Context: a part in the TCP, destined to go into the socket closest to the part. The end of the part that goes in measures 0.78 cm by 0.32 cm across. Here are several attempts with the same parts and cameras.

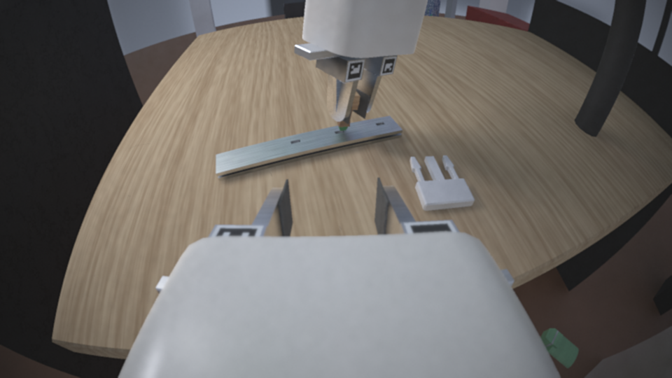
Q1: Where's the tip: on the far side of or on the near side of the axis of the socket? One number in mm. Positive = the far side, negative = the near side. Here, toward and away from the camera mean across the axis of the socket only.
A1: 1

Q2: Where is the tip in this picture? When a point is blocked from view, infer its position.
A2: [342, 130]

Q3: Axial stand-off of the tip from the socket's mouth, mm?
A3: 1 mm

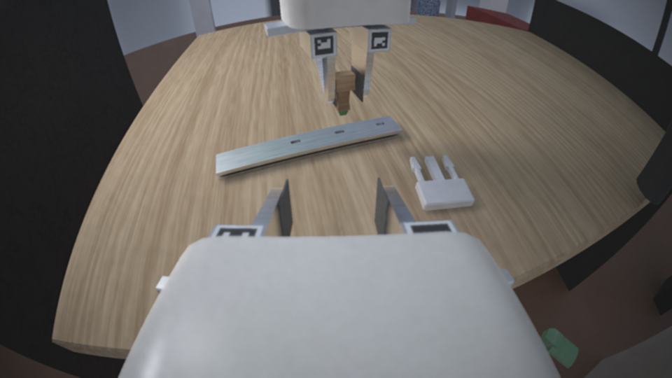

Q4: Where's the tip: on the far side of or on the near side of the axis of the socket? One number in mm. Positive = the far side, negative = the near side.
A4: -8

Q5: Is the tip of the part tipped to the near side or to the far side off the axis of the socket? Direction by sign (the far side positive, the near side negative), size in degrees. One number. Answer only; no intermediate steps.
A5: -2

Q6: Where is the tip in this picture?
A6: [342, 114]

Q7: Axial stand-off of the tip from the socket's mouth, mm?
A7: 23 mm

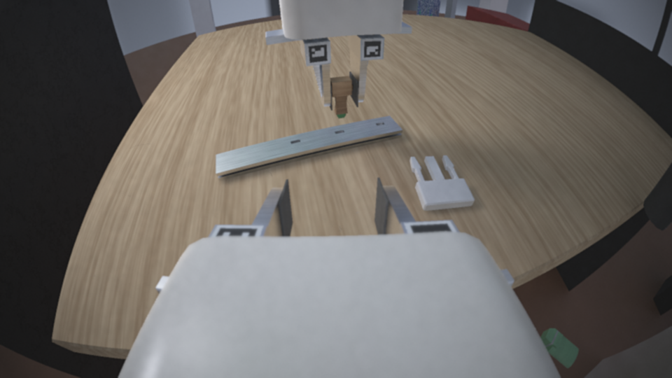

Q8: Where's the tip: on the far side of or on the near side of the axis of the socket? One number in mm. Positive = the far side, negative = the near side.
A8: 1

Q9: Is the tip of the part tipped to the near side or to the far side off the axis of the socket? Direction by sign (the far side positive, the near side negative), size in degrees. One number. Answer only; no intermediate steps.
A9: 0

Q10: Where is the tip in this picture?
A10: [341, 117]

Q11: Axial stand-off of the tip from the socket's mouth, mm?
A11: 15 mm
